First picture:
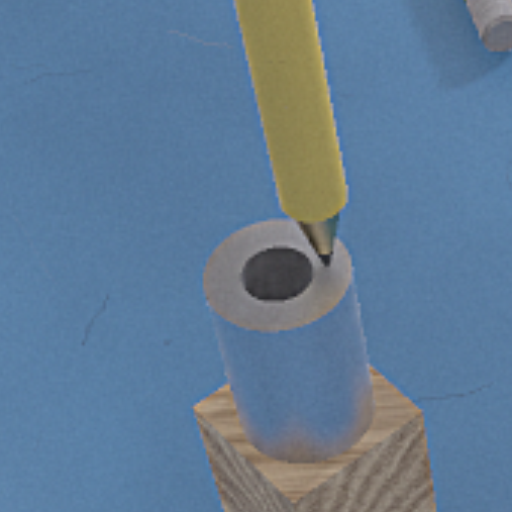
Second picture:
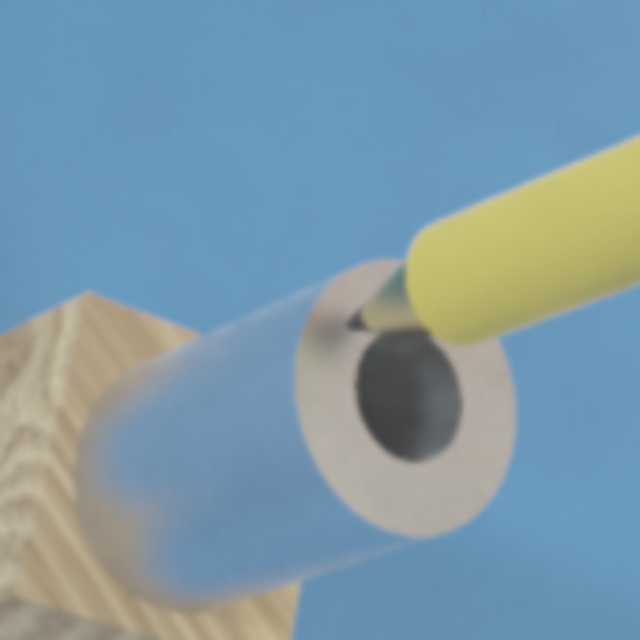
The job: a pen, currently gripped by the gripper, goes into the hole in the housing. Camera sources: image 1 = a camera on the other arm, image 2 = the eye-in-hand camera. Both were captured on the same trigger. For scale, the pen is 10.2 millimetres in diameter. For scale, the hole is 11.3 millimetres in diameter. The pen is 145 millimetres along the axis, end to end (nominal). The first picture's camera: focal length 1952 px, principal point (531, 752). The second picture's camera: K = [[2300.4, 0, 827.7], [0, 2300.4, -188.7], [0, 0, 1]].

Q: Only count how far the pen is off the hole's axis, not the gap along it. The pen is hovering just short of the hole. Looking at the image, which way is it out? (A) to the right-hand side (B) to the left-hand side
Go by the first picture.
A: A

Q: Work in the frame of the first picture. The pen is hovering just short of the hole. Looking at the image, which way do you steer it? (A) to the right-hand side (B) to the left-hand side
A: B
